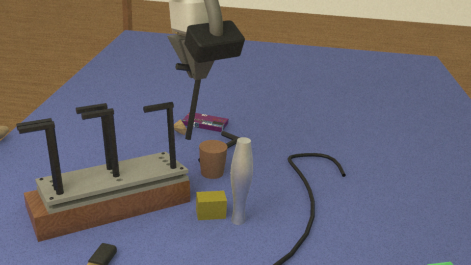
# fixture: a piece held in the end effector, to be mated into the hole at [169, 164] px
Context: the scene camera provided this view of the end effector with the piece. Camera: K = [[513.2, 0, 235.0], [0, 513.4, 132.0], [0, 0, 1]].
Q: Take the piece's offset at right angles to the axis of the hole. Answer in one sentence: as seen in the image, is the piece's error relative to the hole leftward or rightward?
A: Its error is rightward.
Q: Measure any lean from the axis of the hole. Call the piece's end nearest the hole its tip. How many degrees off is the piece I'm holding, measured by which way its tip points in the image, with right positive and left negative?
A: -12°
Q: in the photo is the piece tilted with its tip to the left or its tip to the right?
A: left
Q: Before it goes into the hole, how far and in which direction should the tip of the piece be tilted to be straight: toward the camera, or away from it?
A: 6° away from the camera
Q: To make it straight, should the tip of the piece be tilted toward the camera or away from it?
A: The tip should be tilted 6° away from the camera.
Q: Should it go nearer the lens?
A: Yes
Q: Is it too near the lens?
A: No
